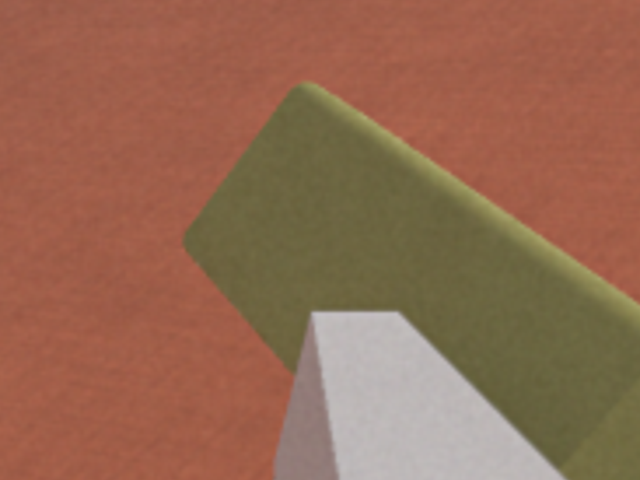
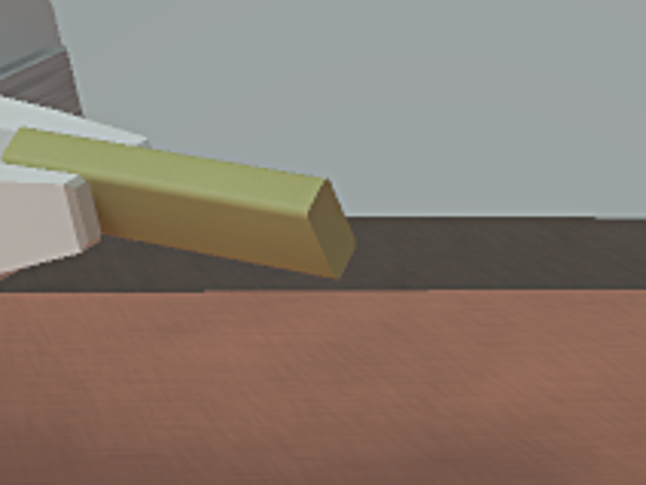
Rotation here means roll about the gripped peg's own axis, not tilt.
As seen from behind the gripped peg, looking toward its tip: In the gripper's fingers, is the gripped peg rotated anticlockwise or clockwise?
clockwise
